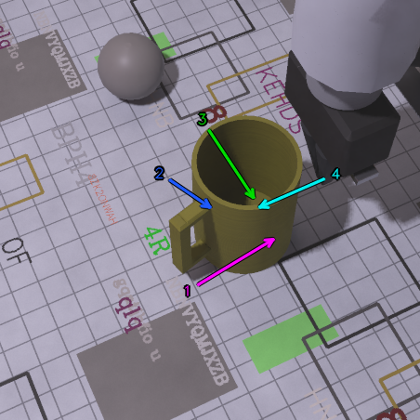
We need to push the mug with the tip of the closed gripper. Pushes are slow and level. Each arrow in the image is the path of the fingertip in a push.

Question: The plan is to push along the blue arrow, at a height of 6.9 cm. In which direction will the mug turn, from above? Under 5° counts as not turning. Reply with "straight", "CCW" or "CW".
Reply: CCW
